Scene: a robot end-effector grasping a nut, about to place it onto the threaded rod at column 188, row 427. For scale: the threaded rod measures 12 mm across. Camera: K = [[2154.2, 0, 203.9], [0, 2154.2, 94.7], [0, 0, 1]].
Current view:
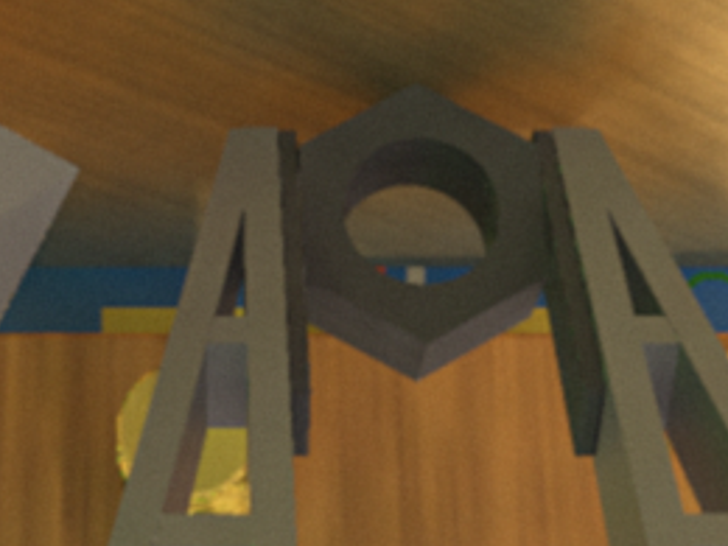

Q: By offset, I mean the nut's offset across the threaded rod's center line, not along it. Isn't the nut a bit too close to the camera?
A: No
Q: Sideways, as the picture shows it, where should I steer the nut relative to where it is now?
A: Further left
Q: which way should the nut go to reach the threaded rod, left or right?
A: left
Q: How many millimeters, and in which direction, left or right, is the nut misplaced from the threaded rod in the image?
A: 16.3 mm, right
